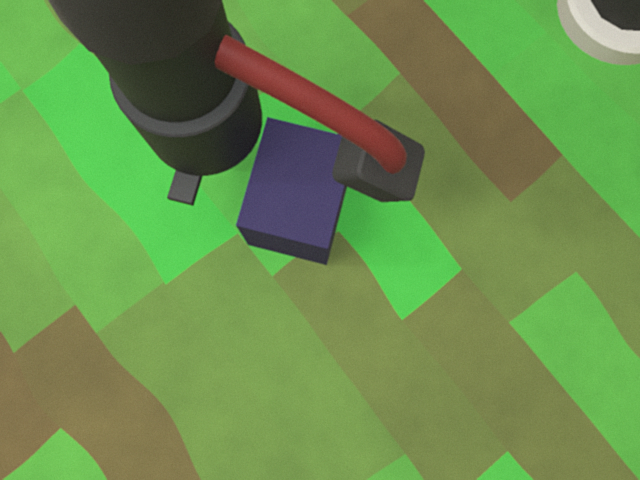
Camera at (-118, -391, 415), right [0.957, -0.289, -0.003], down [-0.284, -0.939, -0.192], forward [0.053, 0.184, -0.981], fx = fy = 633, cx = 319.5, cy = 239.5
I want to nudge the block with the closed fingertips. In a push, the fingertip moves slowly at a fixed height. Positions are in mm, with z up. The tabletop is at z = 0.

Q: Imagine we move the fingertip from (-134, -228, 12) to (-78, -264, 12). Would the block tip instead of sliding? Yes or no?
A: No

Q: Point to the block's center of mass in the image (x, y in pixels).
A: (298, 195)
